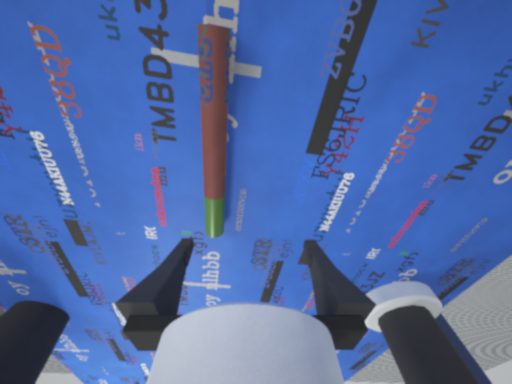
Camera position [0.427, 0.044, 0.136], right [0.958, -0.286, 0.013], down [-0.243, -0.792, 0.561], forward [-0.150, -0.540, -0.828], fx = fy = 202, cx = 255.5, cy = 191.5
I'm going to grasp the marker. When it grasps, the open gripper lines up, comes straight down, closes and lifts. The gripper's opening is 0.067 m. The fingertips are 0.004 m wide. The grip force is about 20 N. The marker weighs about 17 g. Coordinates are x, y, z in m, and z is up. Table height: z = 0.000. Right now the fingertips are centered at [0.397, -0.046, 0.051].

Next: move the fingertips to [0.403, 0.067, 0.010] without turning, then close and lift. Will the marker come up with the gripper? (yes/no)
no

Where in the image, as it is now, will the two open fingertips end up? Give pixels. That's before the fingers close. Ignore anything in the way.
[117, 12] and [261, 18]

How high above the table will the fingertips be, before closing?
0.010 m

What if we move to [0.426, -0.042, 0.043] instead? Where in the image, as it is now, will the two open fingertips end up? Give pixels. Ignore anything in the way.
[238, 216] and [346, 218]

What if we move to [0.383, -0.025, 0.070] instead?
[138, 249] and [276, 251]

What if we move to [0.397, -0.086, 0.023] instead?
[223, 247] and [304, 248]

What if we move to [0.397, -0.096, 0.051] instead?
[224, 286] and [314, 286]
